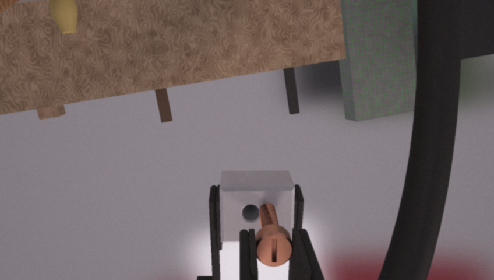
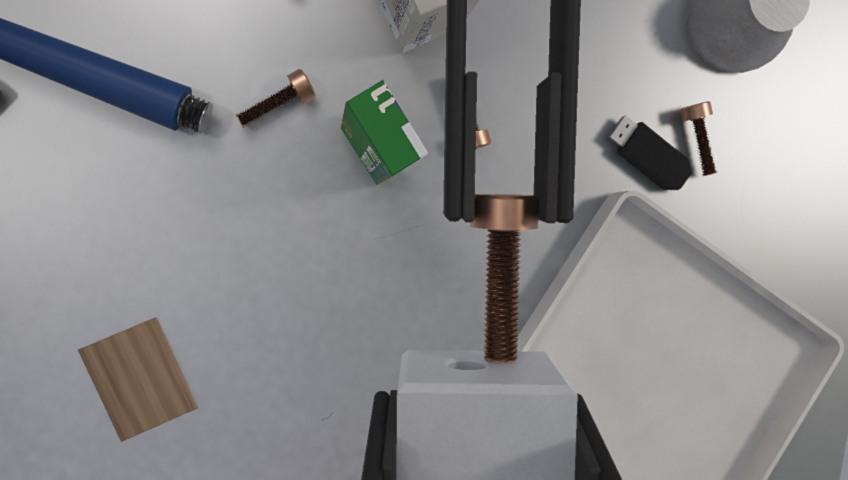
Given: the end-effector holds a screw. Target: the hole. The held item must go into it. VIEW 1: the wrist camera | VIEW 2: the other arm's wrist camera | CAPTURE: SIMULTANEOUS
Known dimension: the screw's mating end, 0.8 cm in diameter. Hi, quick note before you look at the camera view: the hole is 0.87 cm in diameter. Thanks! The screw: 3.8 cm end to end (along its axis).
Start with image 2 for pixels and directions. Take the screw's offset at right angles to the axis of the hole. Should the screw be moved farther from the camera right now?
No
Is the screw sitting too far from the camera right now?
Yes
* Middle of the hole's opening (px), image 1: x=250, y=213
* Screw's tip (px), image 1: x=267, y=209
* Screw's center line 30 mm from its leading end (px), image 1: x=272, y=240
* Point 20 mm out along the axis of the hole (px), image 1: x=252, y=233
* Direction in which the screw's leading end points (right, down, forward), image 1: [-0.02, -0.25, 0.97]
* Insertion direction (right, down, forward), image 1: [-0.02, -0.25, 0.97]
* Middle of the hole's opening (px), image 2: x=466, y=363
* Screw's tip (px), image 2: x=500, y=359
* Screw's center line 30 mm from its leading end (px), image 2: x=503, y=229
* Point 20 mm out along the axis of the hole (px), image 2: x=468, y=276
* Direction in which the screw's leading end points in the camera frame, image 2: [-0.02, 1.00, 0.09]
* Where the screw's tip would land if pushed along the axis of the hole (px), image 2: x=500, y=361
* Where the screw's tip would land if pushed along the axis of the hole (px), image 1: x=266, y=209
